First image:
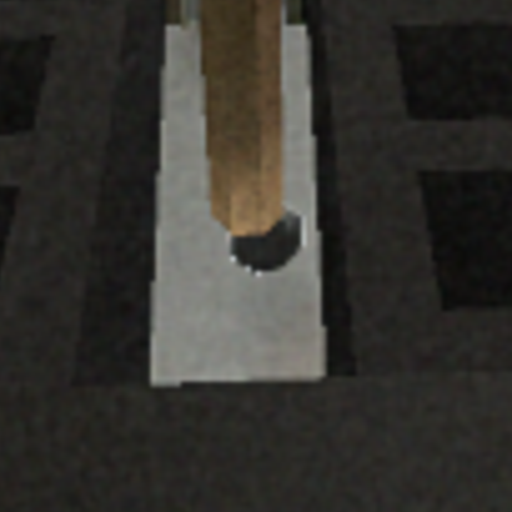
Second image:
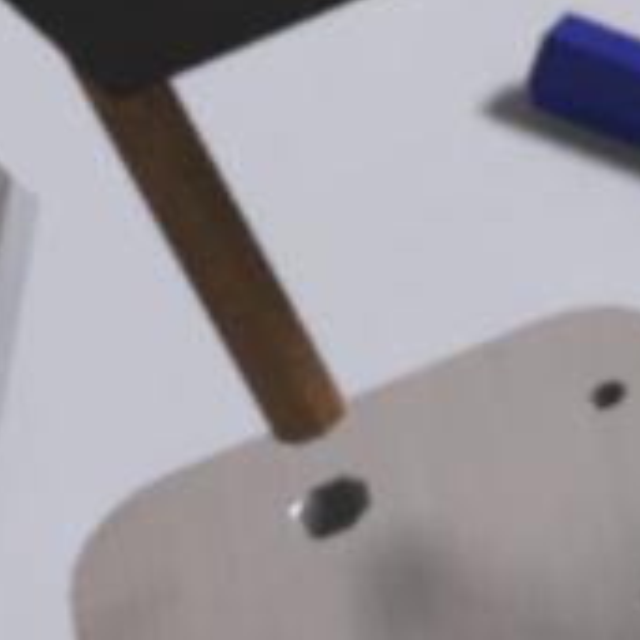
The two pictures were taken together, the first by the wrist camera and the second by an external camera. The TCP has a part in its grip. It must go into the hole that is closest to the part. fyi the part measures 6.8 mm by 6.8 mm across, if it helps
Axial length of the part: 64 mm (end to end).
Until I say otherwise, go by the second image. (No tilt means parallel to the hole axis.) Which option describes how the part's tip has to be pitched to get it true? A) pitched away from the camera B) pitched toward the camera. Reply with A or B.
A
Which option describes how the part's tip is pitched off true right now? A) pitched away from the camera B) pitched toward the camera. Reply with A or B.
B
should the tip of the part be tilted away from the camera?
yes
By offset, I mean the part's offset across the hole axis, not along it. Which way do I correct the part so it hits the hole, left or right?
left
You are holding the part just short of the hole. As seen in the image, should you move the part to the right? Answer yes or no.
No
